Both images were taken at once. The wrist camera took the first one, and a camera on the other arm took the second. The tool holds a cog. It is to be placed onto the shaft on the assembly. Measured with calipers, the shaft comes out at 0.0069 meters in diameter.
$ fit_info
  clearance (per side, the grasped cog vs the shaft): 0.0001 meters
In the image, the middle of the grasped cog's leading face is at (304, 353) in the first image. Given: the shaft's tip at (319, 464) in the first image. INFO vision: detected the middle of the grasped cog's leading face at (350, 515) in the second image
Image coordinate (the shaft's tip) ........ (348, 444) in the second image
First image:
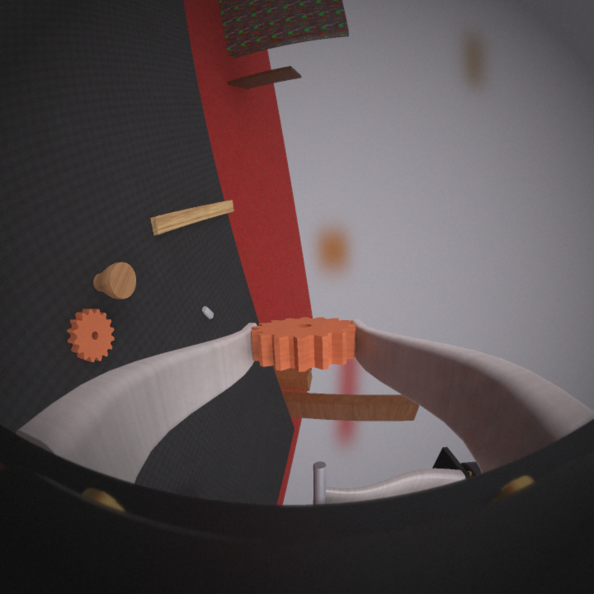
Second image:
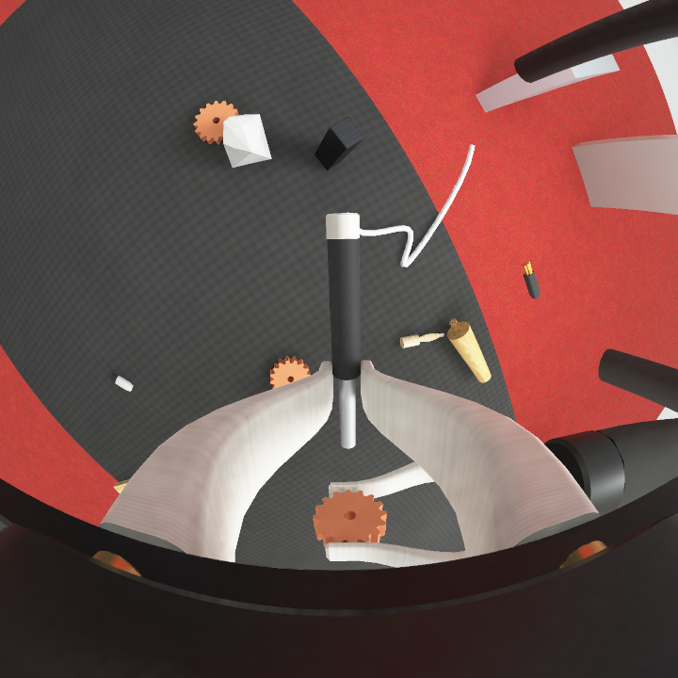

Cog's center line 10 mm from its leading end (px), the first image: (303, 330)
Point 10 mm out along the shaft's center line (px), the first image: (319, 450)
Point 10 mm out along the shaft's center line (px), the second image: (348, 460)
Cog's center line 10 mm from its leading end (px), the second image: (350, 524)
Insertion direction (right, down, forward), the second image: [-0.03, -0.94, -0.34]
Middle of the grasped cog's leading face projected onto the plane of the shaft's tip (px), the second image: (348, 436)
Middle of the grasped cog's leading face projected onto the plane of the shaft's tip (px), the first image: (307, 465)
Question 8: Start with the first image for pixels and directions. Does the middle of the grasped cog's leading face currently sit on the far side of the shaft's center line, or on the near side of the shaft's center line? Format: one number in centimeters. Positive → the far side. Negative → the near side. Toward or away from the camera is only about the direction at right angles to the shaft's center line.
-0.04
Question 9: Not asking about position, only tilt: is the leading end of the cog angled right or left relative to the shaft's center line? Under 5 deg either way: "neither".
neither
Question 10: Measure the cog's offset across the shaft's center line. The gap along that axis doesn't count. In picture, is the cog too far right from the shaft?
No
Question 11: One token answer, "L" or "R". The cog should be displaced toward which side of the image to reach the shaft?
R
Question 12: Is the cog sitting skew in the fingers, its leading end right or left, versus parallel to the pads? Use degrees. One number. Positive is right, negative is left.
+1
